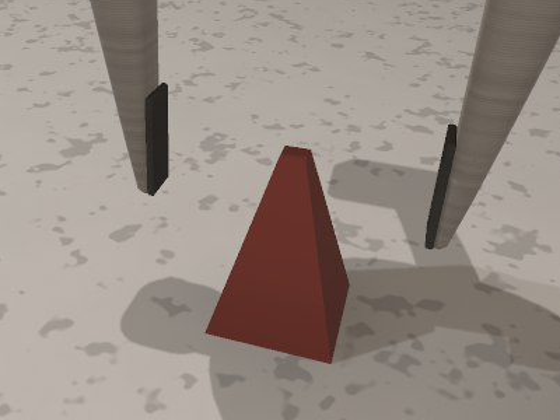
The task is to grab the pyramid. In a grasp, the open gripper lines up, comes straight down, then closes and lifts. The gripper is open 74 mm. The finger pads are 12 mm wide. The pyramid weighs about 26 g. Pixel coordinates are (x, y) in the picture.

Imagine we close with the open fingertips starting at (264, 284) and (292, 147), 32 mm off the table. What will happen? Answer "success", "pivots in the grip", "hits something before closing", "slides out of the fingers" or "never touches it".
success
